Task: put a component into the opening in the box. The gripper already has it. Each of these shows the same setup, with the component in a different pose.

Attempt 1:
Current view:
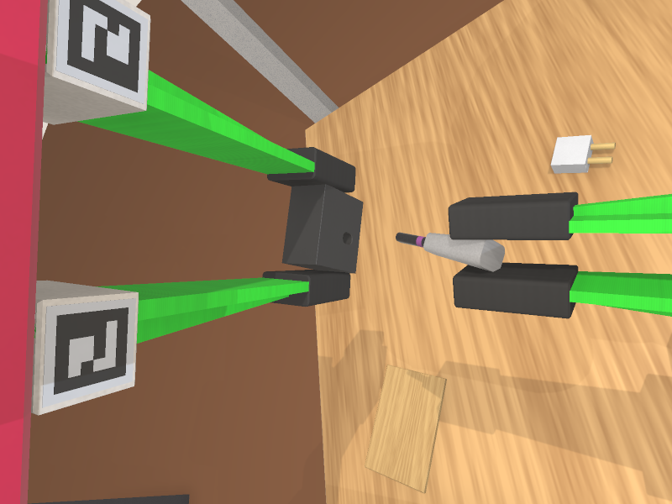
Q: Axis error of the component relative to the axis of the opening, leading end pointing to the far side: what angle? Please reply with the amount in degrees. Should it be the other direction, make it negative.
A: 13.6
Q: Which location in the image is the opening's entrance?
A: [347, 238]
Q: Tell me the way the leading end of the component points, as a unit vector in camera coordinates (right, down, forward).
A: [-0.65, -0.18, 0.74]

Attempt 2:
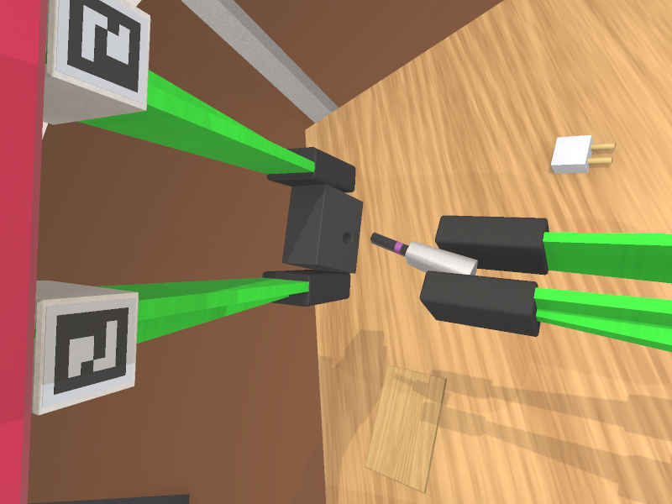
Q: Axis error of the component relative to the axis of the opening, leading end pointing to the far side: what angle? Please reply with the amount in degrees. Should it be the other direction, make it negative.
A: -8.8
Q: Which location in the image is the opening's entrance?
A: [347, 238]
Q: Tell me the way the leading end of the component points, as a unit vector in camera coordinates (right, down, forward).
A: [-0.84, -0.36, 0.41]

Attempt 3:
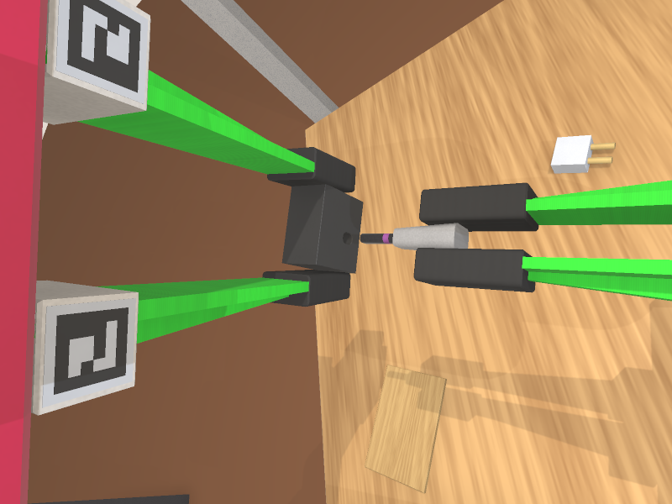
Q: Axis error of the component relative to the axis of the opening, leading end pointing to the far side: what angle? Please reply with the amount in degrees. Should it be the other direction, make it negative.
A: 0.0
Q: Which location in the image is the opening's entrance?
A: [347, 238]
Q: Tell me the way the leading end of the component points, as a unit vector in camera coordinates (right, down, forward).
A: [-0.82, -0.02, 0.58]

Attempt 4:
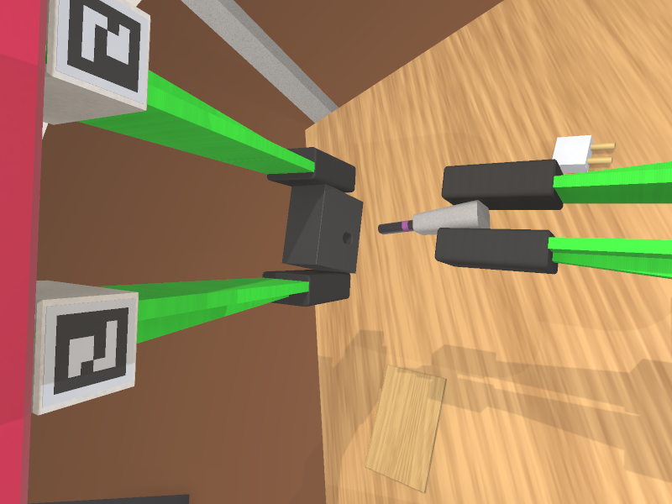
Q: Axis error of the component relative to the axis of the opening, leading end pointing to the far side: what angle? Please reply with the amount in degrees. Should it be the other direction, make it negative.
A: -0.8
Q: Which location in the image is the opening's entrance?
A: [347, 238]
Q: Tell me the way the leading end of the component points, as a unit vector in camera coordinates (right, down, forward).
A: [-0.82, 0.08, 0.57]

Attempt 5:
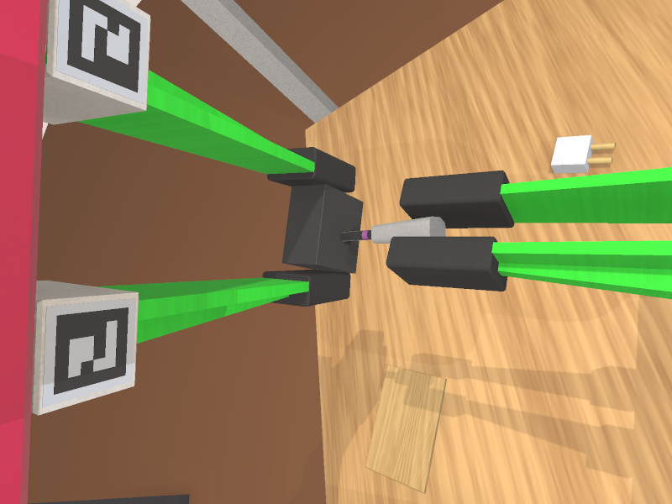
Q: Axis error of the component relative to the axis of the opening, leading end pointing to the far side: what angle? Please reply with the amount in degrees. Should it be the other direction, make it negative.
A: -0.4
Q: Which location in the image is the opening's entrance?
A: [347, 238]
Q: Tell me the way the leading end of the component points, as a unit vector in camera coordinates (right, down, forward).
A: [-0.82, 0.03, 0.57]

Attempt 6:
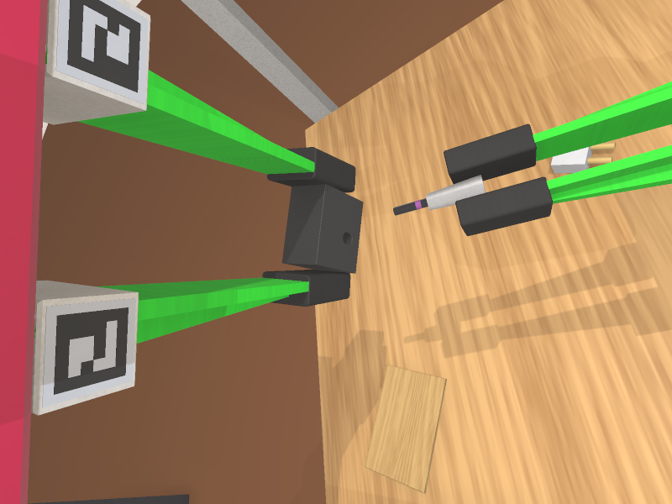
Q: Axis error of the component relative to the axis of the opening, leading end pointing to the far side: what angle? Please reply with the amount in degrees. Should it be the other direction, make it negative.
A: -14.8
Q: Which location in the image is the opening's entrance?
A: [347, 238]
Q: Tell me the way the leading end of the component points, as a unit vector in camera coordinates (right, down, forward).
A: [-0.90, 0.23, 0.36]

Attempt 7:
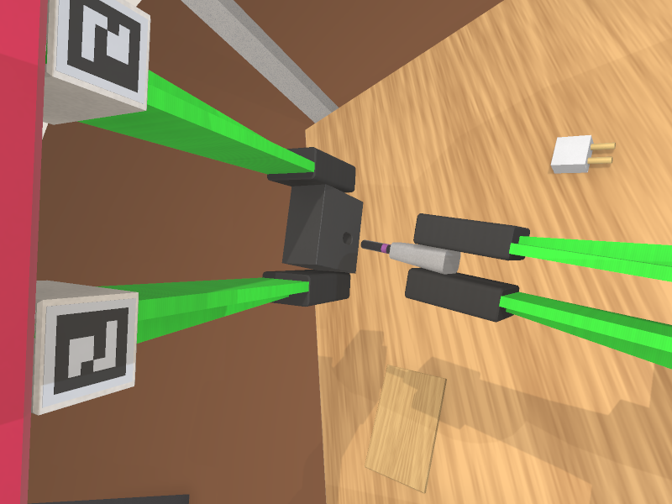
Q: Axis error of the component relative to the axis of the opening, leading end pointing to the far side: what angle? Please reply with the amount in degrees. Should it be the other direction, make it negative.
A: 2.7
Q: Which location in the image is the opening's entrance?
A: [347, 238]
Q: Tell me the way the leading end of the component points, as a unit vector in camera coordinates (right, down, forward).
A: [-0.78, -0.18, 0.60]

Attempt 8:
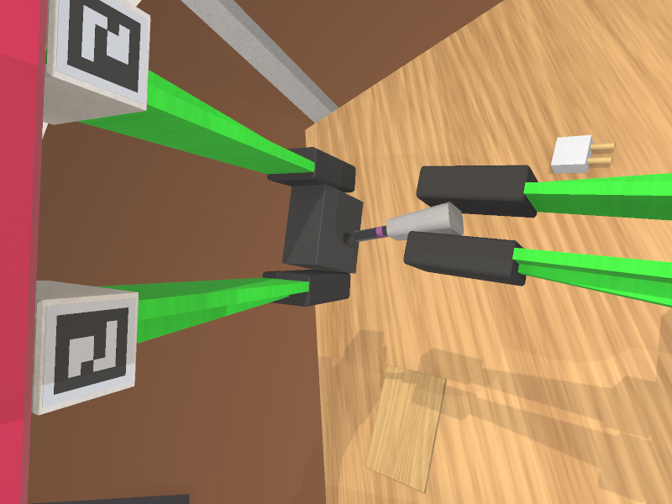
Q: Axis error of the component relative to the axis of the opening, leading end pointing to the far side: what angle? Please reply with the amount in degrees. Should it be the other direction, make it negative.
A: -2.0
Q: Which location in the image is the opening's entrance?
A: [347, 238]
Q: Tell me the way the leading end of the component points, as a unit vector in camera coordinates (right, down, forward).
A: [-0.83, 0.13, 0.55]
